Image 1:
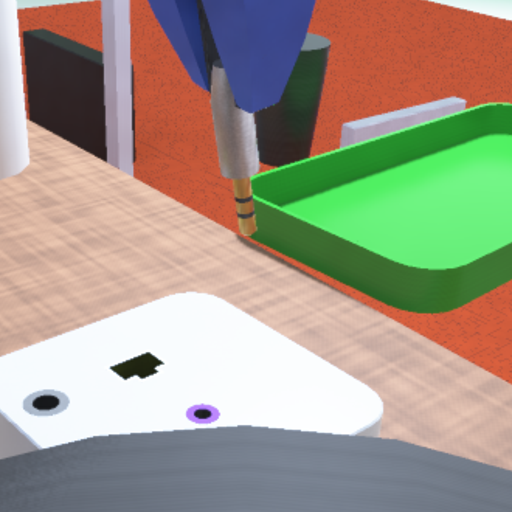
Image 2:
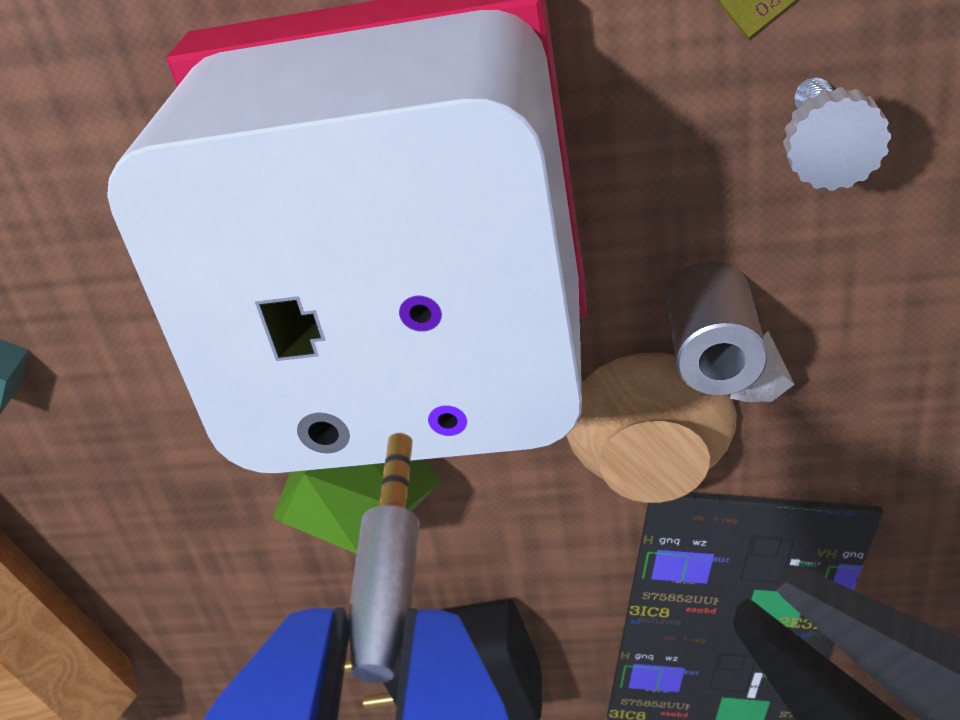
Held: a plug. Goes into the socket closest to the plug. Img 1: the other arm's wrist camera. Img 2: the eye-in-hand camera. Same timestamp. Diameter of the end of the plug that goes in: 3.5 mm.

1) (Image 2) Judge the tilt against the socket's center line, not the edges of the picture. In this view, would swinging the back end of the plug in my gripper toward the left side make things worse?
No
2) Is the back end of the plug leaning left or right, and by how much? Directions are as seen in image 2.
Right, 3.2°
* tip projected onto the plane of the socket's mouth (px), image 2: [431, 274]
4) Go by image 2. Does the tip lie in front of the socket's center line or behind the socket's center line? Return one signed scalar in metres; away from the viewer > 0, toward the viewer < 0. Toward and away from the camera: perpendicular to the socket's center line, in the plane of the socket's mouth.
-0.009
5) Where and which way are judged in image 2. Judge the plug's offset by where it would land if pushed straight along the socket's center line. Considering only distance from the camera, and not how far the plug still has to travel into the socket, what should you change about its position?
Move it farther from the camera
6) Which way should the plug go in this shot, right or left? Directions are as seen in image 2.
It should go left.
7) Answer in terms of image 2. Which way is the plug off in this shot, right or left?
It's off to the right.
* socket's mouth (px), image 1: [202, 413]
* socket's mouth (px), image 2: [420, 313]
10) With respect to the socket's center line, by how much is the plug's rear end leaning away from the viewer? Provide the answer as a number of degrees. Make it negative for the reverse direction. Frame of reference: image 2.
+10.7
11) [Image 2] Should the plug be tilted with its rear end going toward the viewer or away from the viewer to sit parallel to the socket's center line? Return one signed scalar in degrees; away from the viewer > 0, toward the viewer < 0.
-10.7
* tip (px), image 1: [248, 232]
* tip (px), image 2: [400, 437]
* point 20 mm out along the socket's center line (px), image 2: [407, 381]
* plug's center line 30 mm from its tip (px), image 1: [229, 90]
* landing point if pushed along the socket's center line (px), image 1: [239, 409]
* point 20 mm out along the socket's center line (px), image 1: [204, 337]
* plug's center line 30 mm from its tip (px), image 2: [377, 633]
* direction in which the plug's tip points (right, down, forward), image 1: [0.11, 0.78, 0.62]
